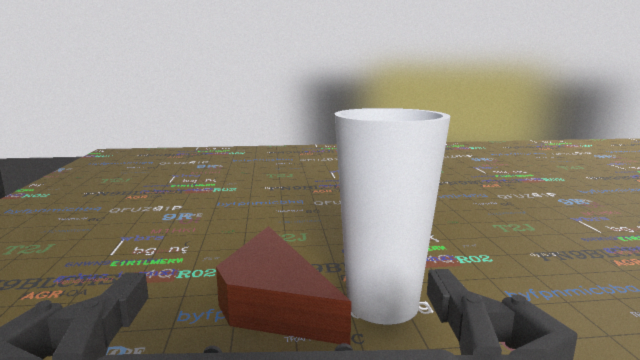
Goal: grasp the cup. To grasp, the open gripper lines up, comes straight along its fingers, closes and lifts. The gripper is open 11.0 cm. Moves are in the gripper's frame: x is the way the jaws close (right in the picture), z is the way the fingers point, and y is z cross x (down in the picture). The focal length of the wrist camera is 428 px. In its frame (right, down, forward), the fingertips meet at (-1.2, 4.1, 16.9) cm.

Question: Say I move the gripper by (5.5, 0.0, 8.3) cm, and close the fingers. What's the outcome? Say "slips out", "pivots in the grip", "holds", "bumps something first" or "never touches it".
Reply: holds

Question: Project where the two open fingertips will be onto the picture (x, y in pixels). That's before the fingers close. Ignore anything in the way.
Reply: (294, 211) and (481, 209)

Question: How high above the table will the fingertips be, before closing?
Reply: 5.7 cm
